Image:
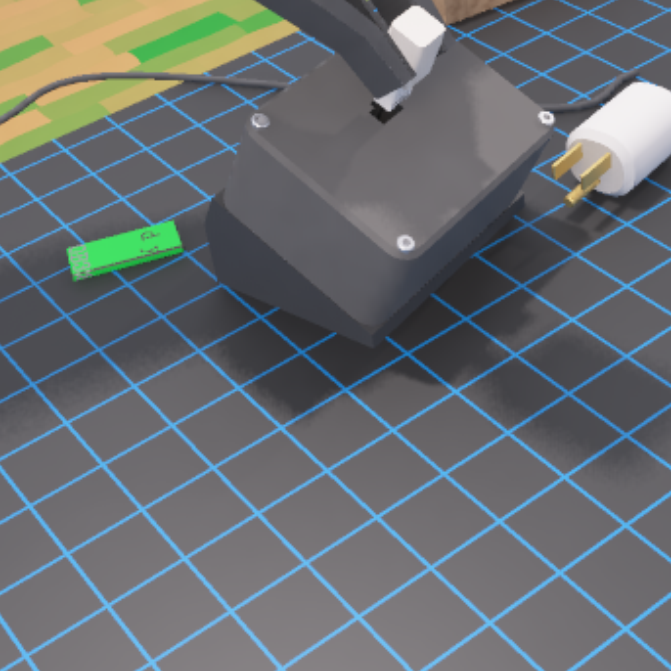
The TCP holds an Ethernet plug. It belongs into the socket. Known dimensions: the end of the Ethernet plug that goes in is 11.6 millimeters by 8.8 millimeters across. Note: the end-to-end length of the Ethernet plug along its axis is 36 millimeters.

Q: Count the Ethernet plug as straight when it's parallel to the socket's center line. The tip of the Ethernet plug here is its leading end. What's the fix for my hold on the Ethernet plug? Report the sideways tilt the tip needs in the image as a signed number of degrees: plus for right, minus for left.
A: -1.9°
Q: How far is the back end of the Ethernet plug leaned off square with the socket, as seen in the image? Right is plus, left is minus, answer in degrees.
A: -1.9°
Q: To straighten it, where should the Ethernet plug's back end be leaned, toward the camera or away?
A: It should be leaned away from the camera.
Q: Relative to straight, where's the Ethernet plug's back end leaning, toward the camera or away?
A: It's leaning toward the camera.
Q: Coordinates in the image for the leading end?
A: (392, 97)
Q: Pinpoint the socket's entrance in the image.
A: (386, 110)
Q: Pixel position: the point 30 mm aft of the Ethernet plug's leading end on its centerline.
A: (414, 38)
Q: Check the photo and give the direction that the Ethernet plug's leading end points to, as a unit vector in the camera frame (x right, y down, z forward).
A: [-0.24, 0.51, 0.83]
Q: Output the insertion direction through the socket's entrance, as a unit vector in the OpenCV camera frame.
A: [-0.28, 0.54, 0.80]
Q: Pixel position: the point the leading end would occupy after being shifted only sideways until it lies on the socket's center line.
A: (391, 97)
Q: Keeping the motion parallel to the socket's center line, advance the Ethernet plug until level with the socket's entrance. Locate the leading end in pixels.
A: (386, 110)
